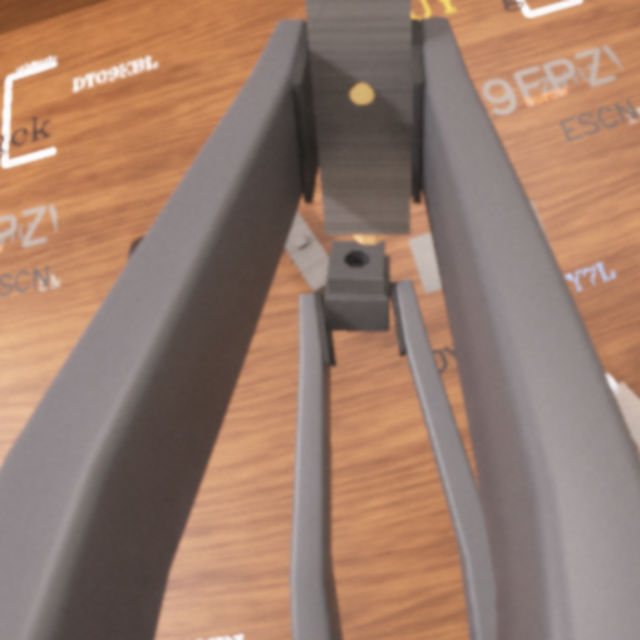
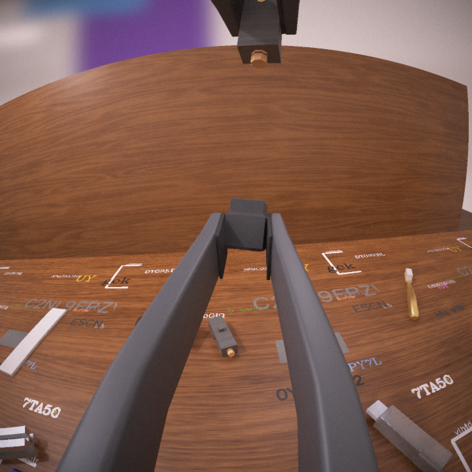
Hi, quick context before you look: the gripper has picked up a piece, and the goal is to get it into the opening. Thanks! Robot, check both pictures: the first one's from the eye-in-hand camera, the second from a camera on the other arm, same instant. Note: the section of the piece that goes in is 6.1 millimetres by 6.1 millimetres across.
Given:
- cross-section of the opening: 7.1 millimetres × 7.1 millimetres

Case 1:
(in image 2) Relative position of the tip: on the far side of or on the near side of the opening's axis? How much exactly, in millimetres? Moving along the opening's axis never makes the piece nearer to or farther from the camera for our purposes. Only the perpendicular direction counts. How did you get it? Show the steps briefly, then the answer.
Image 2: tip at (258, 64), opening at (250, 201)
Image 1: tip at (369, 234), opening at (357, 258)
Let g be the gap along the axis, d the offset away from image 2's camera, and s the offset to the right in image 2
s ≈ -2.0 mm
In image 2 it looks 56.1 mm out along the axis: 0.99 g - 0.15 d = 56.1
In image 1 it looks 4.8 mm out along the axis: 0.7 g + 0.71 d + 0.08 s = 4.8
Solving: g = 50.2 mm, d = -42.5 mm
Answer: near side, 42.5 mm

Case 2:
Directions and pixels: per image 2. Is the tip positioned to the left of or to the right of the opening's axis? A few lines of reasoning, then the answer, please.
Tip at (258, 64), opening at (250, 201)
Gap along the axis ≈ 50.2 mm
Pushed straight in, it lands at (247, 182)
Its miss has a component of 4.8 px left
Scale that way ≈ 2.39 px/mm
Offset = 4.8 / 2.39 = 2.0 mm
Answer: left
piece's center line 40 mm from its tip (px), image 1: (363, 62)
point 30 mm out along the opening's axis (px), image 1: (353, 179)
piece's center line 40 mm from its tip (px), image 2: (263, 6)
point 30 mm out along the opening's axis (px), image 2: (255, 145)
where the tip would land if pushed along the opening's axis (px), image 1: (373, 376)
